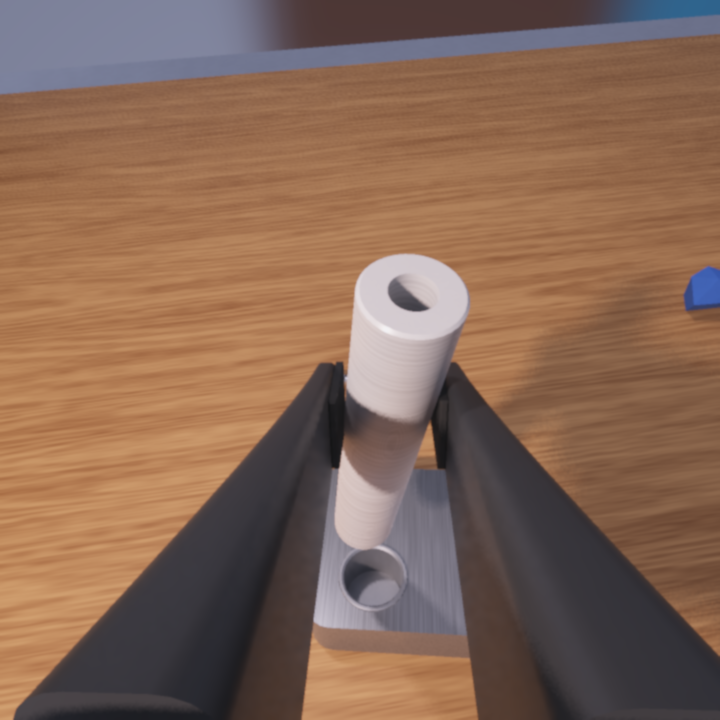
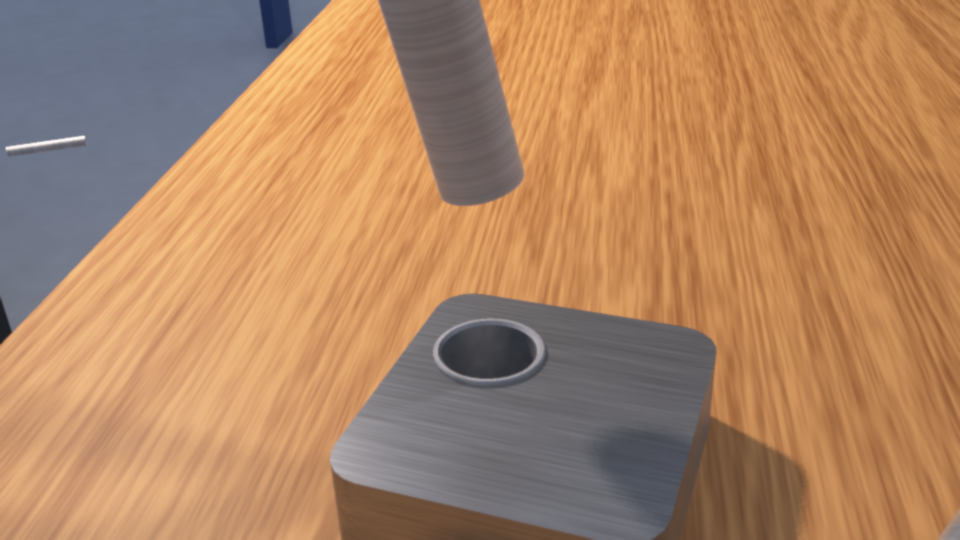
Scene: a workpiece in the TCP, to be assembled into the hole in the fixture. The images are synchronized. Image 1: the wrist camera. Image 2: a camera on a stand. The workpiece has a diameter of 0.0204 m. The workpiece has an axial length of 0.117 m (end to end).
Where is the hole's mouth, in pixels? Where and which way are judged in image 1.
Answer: (372, 575)
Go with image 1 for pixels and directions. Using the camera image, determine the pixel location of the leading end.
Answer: (363, 519)
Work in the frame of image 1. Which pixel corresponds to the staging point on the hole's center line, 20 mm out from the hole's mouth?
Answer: (371, 551)
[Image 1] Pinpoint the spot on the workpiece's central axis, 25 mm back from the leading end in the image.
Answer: (369, 492)
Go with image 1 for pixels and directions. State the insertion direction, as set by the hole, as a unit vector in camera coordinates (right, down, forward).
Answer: [0.04, 0.73, 0.68]
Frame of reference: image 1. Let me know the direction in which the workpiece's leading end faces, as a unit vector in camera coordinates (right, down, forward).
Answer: [-0.07, 0.59, 0.81]
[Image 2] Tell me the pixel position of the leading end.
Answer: (481, 182)
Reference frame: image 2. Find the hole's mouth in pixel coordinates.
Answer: (489, 348)
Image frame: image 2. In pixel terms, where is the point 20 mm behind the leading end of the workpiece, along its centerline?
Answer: (459, 104)
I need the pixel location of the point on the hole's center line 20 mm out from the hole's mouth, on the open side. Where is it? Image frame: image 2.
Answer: (486, 280)
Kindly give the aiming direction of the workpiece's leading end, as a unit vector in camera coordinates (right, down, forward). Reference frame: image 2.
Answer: [0.25, 0.81, 0.53]
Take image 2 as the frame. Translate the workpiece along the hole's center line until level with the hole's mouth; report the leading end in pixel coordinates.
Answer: (487, 343)
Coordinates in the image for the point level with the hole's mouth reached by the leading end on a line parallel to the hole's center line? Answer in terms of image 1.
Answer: (367, 577)
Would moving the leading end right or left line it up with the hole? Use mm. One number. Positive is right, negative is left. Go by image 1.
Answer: 2.3
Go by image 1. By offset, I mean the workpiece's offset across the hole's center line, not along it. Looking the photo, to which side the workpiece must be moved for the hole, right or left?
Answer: Right
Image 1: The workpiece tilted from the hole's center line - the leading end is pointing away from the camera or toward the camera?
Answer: away
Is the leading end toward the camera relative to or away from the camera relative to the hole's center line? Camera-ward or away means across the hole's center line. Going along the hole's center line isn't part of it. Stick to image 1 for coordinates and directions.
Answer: toward
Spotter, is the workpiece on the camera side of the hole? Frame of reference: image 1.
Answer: Yes
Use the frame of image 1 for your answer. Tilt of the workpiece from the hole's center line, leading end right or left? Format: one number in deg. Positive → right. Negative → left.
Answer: -6
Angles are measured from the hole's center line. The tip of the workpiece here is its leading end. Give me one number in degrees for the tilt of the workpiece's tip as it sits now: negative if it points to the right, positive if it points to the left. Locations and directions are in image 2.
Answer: -12°
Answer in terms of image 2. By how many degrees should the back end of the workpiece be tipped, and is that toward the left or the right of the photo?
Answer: 12°, toward the right.
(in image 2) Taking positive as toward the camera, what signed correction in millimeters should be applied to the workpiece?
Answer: +2.4 mm
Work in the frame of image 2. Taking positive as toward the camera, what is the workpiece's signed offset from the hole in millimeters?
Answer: -2.4 mm
